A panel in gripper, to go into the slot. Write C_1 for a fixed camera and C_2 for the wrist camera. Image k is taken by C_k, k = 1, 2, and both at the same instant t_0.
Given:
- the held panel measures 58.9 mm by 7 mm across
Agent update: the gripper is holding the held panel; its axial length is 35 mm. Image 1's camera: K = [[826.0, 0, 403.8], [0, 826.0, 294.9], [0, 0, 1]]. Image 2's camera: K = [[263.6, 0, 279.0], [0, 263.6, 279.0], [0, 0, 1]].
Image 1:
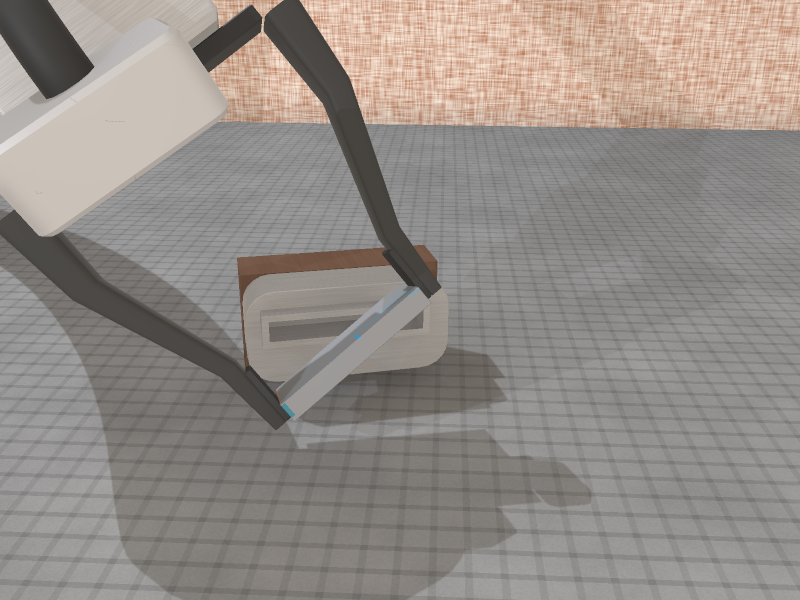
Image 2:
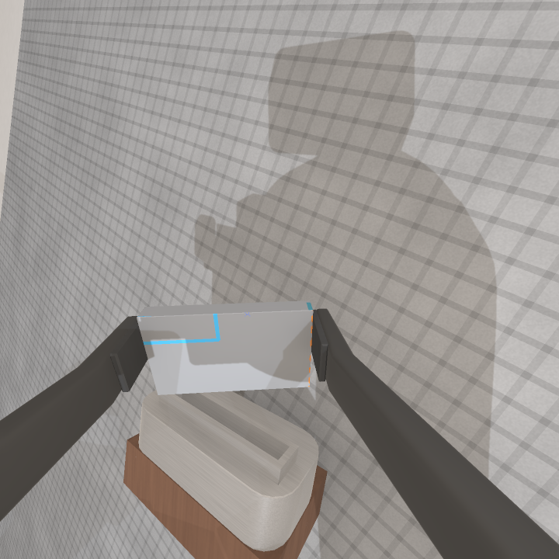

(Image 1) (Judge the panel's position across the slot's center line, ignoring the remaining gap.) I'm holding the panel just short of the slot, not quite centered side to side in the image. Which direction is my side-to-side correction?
Rightward.
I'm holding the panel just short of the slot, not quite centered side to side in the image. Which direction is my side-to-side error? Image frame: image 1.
Leftward.
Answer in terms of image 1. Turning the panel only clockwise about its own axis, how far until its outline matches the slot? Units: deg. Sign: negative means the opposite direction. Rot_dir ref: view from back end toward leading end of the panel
36.0
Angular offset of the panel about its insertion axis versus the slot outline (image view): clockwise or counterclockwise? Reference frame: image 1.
counterclockwise
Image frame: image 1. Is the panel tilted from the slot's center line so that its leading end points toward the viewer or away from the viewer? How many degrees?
Away, 18.8°
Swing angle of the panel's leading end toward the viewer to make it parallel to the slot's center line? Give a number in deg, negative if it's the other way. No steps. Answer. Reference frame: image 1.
18.8
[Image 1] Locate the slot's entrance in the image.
(347, 325)
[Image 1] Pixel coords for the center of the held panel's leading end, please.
(343, 343)
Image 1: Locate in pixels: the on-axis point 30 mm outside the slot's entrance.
(362, 358)
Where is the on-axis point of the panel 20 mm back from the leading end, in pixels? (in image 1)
(351, 348)
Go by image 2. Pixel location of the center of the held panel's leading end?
(235, 384)
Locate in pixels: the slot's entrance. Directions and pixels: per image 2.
(222, 415)
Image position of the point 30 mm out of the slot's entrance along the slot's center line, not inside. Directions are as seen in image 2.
(231, 347)
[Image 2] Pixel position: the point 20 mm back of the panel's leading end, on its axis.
(231, 344)
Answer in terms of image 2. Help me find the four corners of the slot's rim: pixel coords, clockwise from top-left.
(168, 390), (183, 383), (289, 446), (278, 460)
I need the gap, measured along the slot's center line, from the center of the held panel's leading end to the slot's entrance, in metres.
0.016 m
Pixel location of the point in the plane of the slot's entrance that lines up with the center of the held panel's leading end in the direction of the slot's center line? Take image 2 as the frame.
(230, 419)
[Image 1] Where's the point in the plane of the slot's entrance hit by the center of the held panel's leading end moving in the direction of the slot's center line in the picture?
(337, 327)
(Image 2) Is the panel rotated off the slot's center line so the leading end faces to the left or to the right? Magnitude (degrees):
Right, 10.7°
